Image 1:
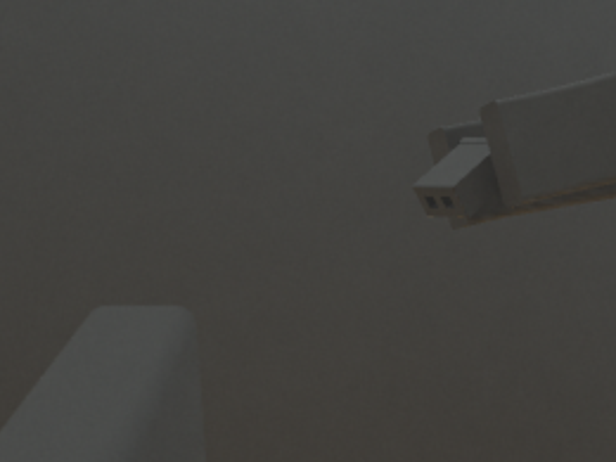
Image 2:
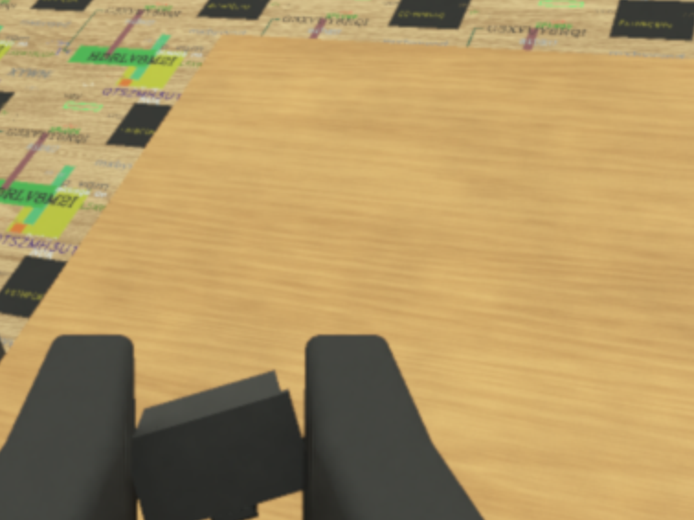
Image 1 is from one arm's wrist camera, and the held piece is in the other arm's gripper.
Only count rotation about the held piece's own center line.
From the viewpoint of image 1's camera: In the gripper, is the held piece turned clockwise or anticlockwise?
clockwise

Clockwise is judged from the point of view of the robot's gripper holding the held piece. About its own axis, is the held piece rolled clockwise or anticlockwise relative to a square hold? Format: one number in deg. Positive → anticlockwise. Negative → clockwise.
16.0

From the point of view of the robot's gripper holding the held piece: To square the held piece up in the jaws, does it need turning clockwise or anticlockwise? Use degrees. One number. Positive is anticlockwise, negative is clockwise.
-16.0

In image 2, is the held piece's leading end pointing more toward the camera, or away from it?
away

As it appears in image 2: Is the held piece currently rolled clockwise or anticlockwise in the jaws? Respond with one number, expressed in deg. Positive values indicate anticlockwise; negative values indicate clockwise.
16.0
